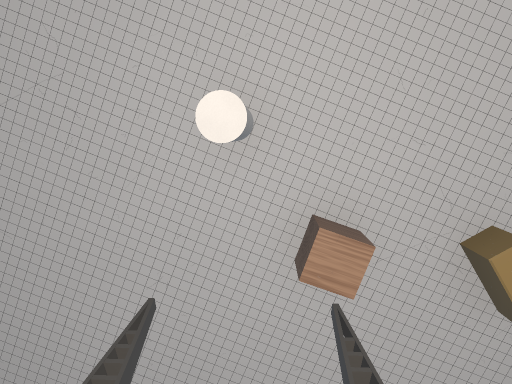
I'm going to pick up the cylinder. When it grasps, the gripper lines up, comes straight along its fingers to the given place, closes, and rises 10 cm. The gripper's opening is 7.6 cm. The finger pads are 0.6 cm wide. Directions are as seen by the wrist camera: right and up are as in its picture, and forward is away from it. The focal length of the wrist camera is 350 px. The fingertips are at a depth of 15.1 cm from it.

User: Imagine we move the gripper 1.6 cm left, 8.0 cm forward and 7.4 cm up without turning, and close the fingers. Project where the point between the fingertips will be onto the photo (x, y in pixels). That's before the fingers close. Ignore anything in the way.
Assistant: (223, 153)

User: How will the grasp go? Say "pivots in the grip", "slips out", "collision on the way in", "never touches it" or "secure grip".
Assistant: never touches it
